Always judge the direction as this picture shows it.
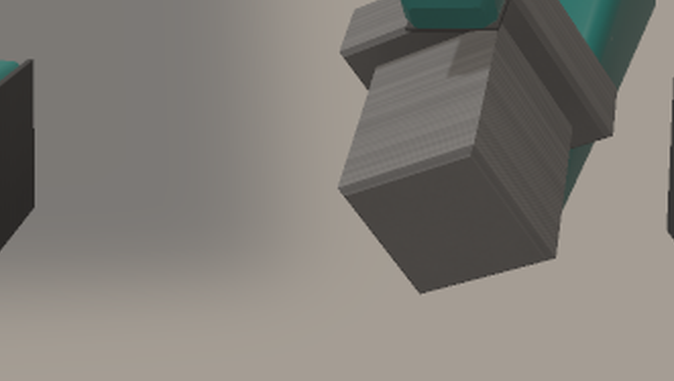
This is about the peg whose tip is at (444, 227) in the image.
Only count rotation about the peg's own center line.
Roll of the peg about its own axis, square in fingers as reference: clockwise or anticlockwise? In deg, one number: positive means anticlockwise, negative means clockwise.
19

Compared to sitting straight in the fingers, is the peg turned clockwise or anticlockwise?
anticlockwise
